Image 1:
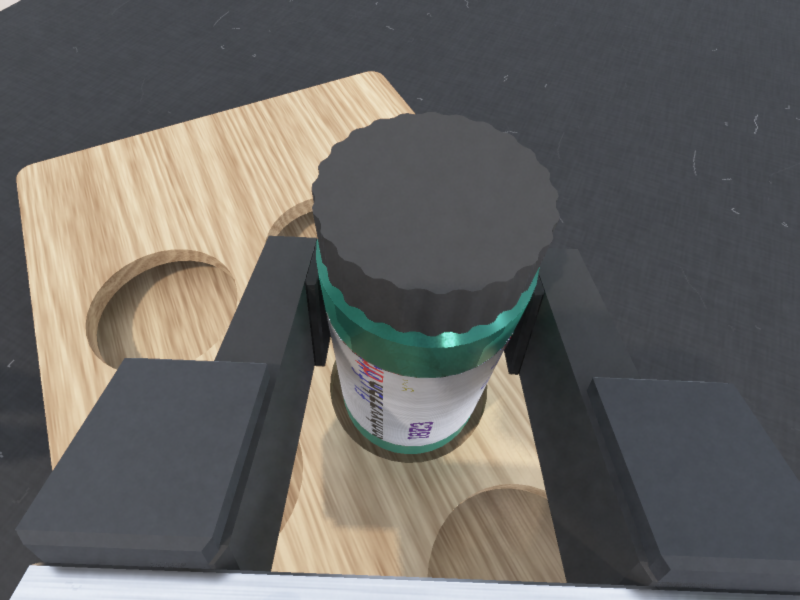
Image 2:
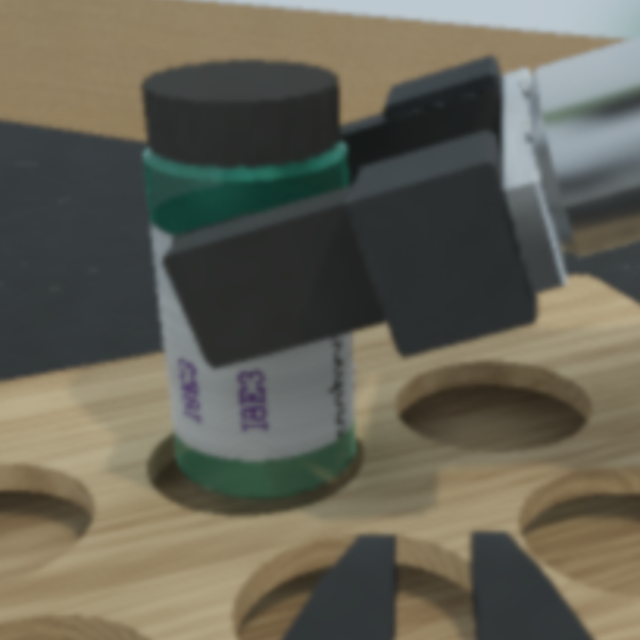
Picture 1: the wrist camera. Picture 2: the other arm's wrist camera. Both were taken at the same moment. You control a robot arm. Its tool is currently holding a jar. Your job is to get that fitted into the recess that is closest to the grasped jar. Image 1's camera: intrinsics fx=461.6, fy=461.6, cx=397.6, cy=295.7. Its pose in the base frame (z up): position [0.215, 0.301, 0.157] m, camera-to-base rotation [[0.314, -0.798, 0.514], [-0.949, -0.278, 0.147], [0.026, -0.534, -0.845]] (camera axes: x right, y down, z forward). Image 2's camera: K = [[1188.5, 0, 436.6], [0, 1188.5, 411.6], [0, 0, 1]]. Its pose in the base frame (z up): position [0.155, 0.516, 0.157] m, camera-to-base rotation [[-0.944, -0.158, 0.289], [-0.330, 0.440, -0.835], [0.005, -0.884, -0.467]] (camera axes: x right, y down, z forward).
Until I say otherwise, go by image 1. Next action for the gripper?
It's lined up and straight, so push it straight in.
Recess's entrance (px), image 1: (408, 381)
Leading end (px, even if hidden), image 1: (408, 389)
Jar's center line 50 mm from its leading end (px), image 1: (420, 303)
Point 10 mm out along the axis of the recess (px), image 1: (410, 368)
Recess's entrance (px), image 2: (256, 457)
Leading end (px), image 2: (267, 457)
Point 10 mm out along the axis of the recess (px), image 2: (253, 418)
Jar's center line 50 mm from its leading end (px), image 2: (252, 244)
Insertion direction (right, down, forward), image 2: [0.00, 0.88, 0.47]
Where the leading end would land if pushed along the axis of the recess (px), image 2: (267, 458)
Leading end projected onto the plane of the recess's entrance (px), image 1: (408, 389)
